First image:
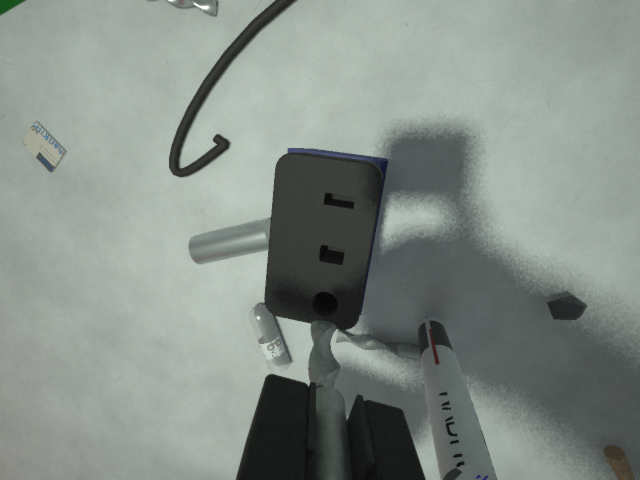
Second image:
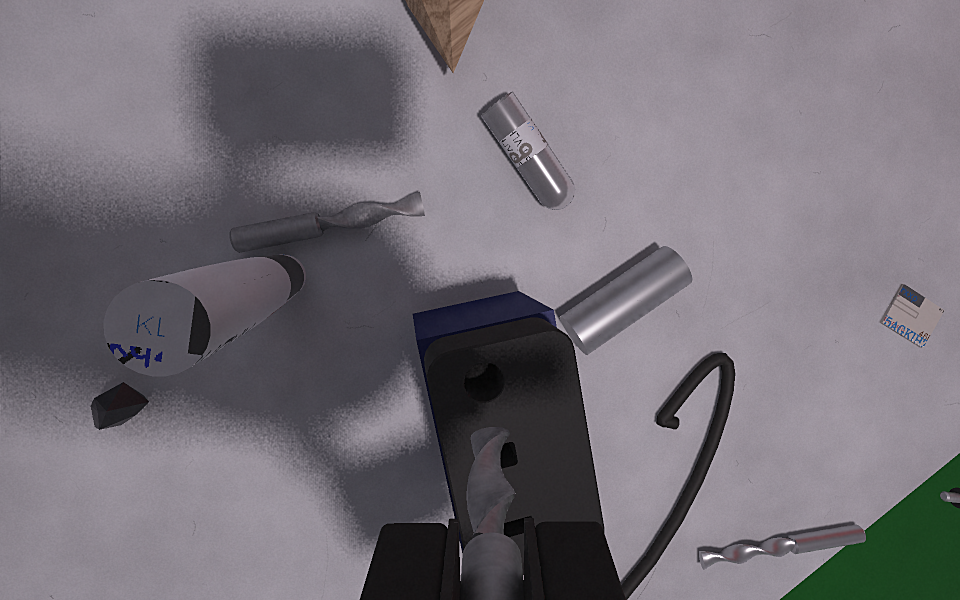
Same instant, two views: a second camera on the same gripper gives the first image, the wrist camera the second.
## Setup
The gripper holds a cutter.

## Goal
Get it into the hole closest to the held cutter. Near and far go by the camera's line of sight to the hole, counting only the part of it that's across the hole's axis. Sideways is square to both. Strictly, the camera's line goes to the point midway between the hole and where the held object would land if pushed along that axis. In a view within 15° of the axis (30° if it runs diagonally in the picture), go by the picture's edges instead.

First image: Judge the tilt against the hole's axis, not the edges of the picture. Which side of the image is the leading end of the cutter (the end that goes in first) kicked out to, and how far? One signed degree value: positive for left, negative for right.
9°
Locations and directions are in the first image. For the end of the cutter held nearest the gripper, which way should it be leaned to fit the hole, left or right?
left
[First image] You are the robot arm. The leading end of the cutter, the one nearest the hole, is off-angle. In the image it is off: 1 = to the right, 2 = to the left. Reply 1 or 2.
2
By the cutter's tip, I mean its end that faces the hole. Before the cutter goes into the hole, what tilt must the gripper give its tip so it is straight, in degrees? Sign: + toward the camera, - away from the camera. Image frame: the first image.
+6°
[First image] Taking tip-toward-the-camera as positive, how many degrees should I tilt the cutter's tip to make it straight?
6 degrees
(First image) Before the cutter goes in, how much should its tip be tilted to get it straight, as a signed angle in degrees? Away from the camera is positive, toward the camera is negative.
-6°
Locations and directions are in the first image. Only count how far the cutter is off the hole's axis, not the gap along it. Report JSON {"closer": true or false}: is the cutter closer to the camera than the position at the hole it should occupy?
{"closer": true}
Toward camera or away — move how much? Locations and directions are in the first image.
6 mm away from the camera.
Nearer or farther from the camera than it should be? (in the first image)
nearer
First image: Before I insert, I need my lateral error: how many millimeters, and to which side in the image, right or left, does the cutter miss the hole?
3 mm, right
